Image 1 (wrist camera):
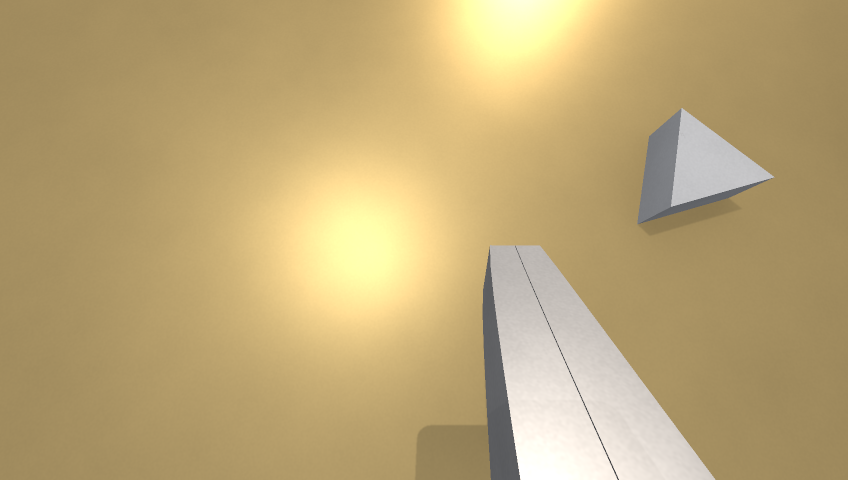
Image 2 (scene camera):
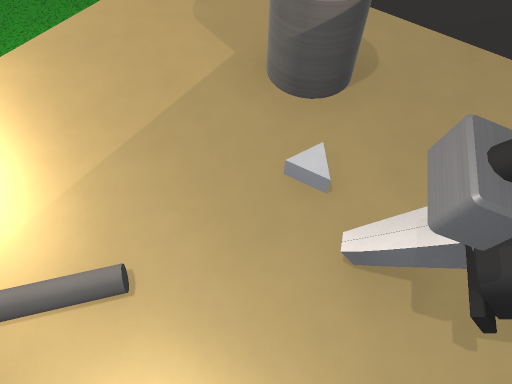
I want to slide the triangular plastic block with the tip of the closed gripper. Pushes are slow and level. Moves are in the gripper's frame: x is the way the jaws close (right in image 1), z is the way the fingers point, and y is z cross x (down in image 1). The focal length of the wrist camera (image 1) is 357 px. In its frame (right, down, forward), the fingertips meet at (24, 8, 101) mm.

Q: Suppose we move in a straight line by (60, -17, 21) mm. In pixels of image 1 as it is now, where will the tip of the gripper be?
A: (698, 181)

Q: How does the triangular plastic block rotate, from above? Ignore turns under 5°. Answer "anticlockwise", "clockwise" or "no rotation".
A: anticlockwise

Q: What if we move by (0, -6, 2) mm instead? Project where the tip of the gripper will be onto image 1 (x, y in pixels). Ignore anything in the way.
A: (511, 243)

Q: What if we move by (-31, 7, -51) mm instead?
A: (386, 479)
